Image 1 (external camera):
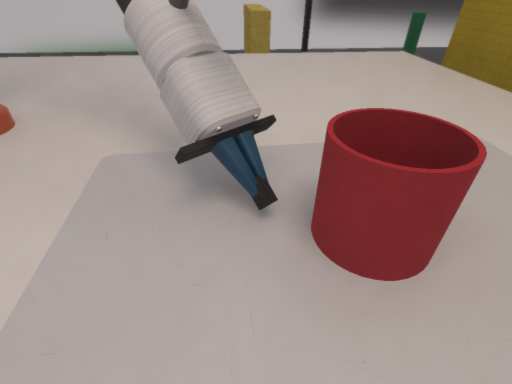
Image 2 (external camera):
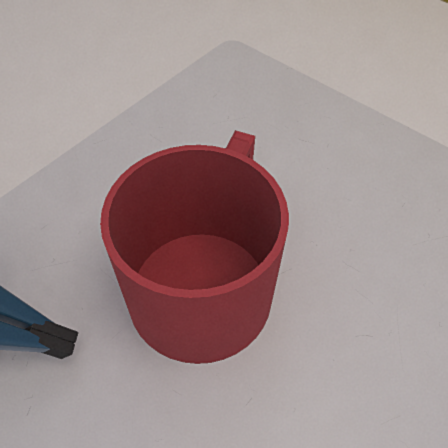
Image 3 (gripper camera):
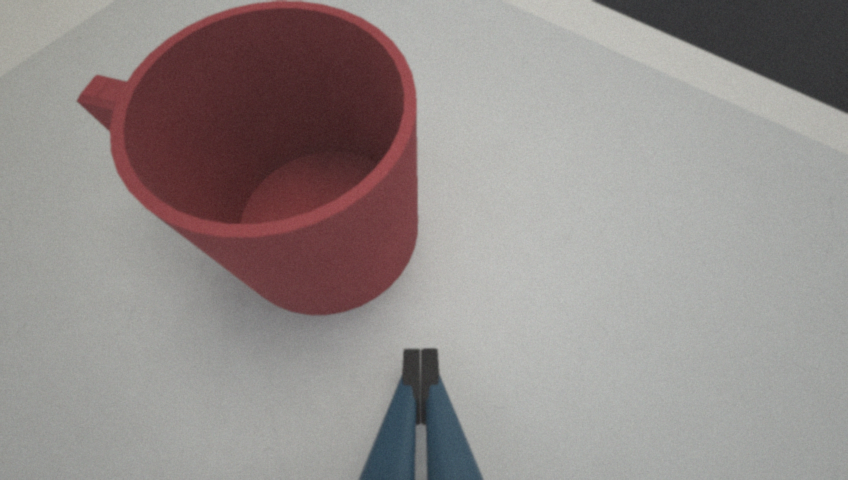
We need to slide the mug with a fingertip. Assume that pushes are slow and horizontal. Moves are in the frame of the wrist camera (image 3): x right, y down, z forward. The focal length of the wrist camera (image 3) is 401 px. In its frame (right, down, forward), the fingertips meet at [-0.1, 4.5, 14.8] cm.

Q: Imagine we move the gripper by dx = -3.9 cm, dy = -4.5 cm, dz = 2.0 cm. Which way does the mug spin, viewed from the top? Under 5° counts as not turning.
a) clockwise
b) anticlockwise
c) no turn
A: c
